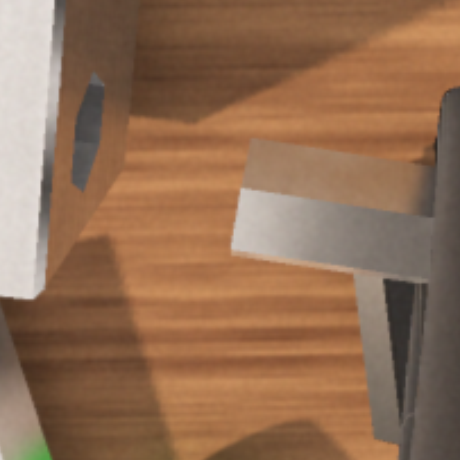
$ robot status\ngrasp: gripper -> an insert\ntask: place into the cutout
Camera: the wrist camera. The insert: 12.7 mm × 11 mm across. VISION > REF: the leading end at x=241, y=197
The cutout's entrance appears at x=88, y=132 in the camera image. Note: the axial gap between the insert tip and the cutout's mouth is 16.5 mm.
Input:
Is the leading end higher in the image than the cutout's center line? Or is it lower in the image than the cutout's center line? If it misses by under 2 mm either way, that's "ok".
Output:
Lower
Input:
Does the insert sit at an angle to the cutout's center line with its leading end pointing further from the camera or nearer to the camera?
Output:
Nearer
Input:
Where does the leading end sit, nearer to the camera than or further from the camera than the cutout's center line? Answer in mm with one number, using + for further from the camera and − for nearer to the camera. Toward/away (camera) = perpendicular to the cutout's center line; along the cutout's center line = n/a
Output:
-2
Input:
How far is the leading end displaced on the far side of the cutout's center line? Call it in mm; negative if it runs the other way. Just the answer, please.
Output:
-2
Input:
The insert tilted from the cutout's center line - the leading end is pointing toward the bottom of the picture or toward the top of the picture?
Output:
Up
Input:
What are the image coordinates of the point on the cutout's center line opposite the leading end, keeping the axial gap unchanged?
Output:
x=249, y=151
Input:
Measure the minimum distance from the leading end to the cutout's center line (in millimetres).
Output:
5
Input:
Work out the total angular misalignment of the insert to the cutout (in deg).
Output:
4
